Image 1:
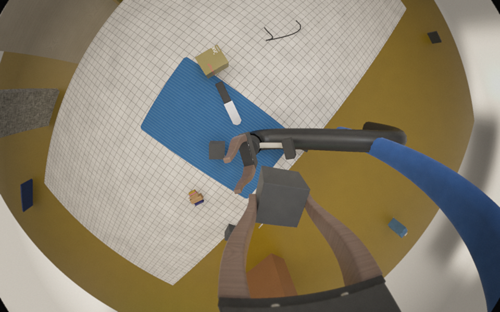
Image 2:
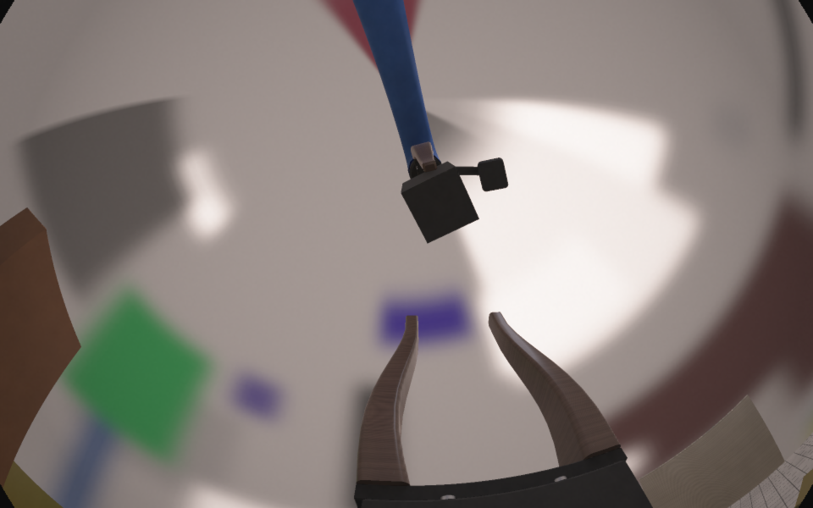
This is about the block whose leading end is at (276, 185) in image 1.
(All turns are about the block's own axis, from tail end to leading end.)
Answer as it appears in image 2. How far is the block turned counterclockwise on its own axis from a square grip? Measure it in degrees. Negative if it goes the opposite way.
12
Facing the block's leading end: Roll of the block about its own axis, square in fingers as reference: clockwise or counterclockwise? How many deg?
12° counterclockwise
